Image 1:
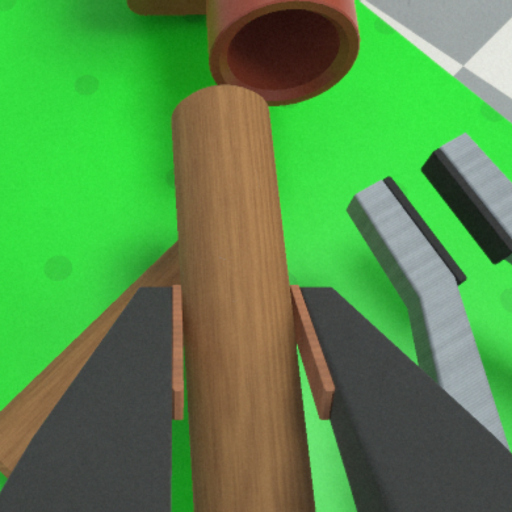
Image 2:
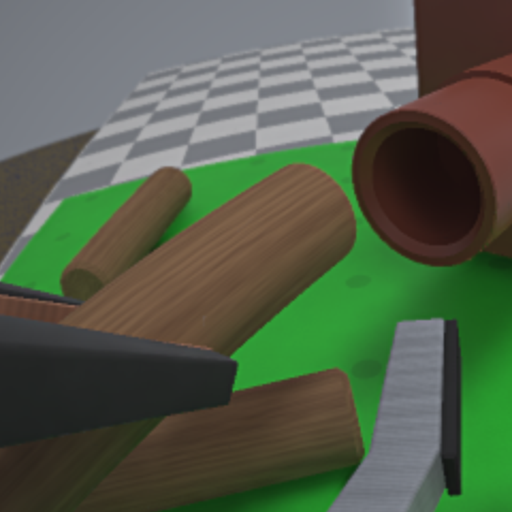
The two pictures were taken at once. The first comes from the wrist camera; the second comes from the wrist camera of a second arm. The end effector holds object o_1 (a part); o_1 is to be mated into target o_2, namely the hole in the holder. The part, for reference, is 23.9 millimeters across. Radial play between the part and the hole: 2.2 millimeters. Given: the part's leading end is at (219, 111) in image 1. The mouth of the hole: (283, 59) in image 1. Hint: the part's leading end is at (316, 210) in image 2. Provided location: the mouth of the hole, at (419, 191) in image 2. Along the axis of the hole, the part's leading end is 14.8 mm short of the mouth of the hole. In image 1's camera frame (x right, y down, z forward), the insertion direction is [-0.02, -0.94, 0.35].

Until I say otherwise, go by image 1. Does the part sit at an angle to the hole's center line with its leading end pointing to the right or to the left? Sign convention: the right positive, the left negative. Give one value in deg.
-1
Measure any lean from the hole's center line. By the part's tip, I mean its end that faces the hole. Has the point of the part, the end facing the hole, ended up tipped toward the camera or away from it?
Toward the camera
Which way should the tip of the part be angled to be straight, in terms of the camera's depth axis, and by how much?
Away from the camera, 2°
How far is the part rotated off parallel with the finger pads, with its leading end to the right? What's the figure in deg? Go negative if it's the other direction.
-3
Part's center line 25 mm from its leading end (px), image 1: (227, 202)
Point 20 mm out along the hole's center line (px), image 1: (290, 125)
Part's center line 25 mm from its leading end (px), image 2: (238, 267)
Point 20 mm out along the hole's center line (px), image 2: (363, 228)
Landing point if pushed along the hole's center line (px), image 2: (358, 185)
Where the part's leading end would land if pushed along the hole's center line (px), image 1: (216, 62)
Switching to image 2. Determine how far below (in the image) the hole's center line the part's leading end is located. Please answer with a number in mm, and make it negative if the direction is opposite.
-8.5
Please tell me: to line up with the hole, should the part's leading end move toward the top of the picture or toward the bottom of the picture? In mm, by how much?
8.5 mm down
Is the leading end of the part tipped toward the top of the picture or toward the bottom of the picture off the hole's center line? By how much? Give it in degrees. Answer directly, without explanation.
2° up
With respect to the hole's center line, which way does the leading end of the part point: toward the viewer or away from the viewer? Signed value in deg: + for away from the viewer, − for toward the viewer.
0
